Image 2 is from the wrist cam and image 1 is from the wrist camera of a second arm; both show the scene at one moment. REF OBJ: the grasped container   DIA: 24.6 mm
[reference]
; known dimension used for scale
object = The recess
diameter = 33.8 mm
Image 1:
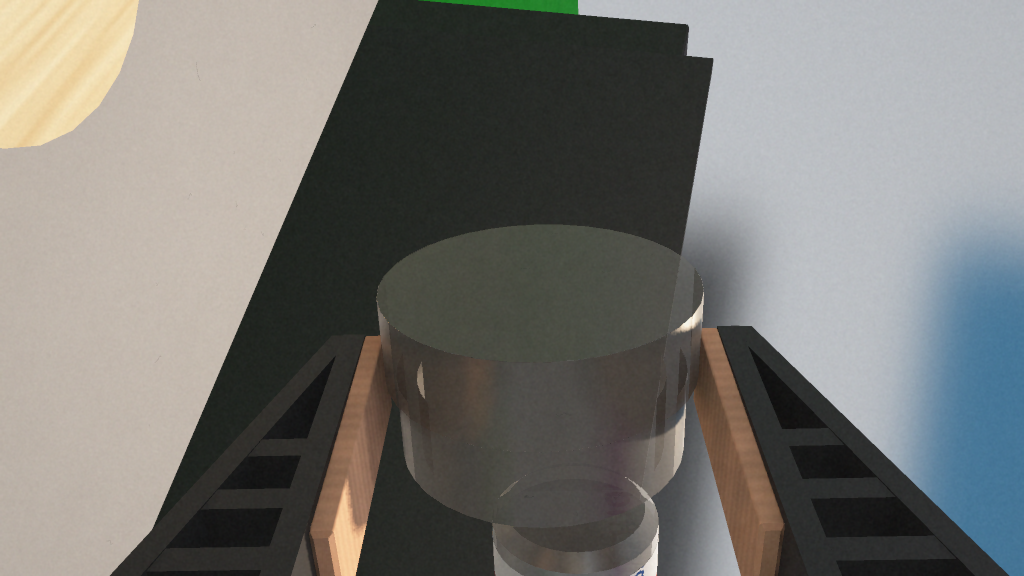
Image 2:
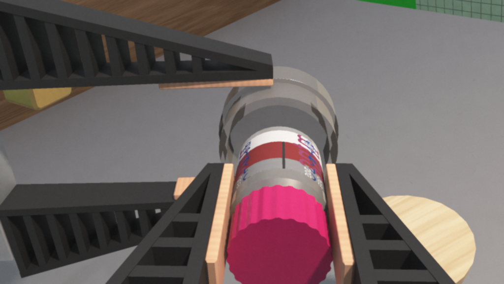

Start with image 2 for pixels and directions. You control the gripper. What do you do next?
Shift the grasped container 4.5 mm to the far side. Then push it straight in.
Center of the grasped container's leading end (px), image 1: (574, 504)
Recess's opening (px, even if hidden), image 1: (542, 436)
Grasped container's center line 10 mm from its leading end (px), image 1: (575, 557)
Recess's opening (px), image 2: (277, 152)
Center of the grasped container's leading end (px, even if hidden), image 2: (279, 159)
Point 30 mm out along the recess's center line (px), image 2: (277, 207)
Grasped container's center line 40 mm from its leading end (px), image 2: (279, 252)
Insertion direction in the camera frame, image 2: [0.06, -0.48, 0.87]
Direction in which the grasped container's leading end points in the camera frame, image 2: [0.05, -0.48, 0.87]
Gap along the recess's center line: 12.3 mm
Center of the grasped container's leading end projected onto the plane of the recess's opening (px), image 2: (279, 140)
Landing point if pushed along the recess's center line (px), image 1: (574, 434)
